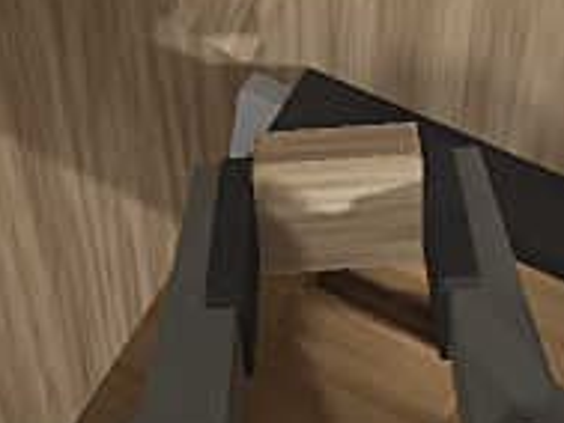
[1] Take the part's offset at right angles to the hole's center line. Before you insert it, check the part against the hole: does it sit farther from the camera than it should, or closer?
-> Closer
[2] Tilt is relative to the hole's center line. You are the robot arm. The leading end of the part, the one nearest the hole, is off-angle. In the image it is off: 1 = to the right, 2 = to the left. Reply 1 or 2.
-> 1
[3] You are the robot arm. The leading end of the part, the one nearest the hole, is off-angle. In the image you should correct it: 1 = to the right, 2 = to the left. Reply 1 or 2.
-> 2
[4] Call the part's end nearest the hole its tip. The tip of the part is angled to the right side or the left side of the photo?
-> It is angled to the right side.
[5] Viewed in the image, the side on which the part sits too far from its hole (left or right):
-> Left
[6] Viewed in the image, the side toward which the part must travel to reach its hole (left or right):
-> Right
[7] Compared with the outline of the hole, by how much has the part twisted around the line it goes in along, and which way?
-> Anticlockwise, 24°.
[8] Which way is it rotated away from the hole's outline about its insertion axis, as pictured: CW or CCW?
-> CCW
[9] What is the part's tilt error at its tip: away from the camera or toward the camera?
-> The tip is off by 4° toward the camera.
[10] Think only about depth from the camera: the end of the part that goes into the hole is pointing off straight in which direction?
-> Toward the camera
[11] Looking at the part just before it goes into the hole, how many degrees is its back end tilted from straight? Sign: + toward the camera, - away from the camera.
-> -4°
